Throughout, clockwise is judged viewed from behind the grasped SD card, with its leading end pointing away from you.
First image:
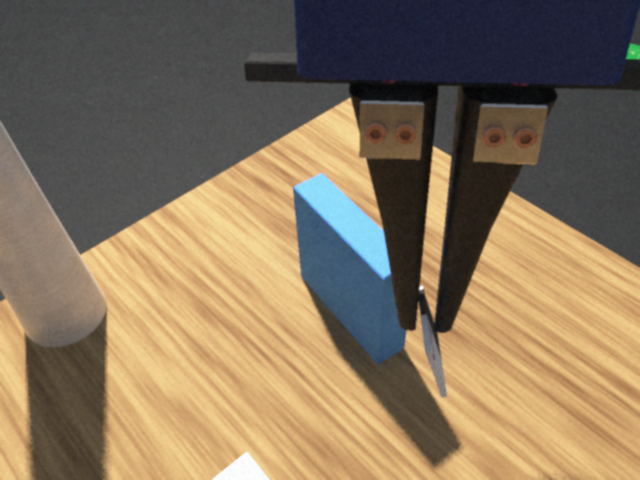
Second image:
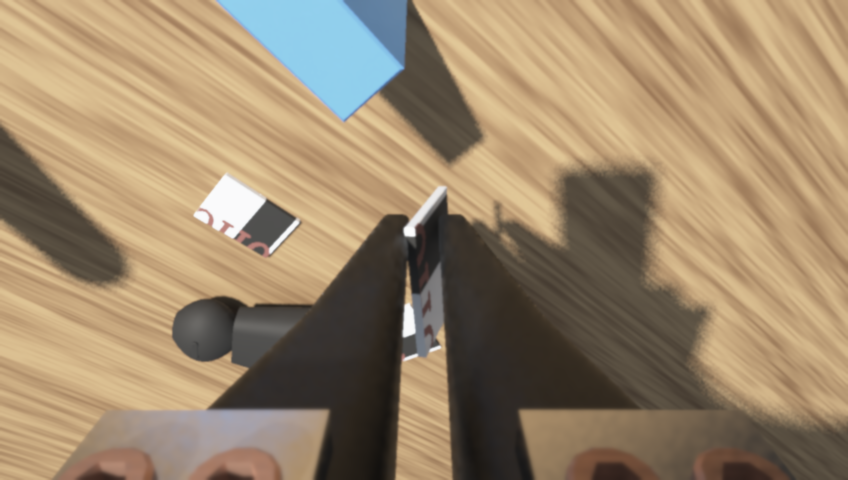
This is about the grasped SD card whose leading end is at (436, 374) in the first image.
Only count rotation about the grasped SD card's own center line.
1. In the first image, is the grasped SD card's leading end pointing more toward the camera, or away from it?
Toward

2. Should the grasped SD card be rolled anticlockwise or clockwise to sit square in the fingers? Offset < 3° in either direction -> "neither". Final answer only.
Anticlockwise
